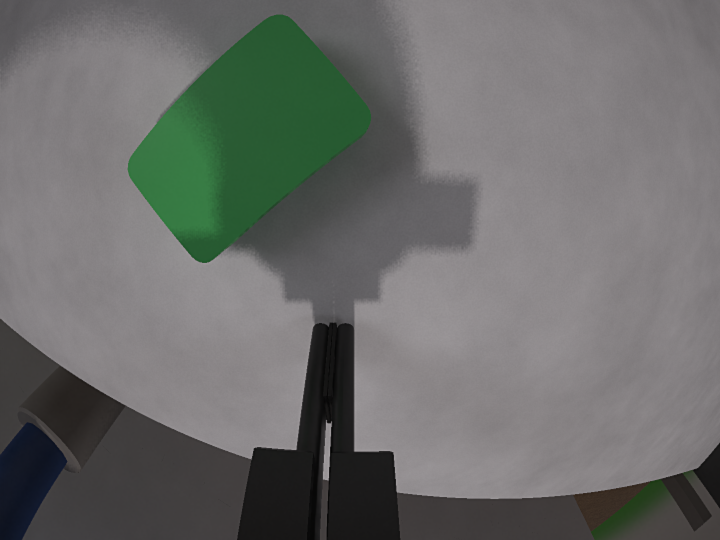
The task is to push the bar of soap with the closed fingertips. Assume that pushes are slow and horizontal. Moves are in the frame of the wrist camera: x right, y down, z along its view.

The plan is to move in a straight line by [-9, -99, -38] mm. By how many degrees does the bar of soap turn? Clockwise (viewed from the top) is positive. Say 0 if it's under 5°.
-41
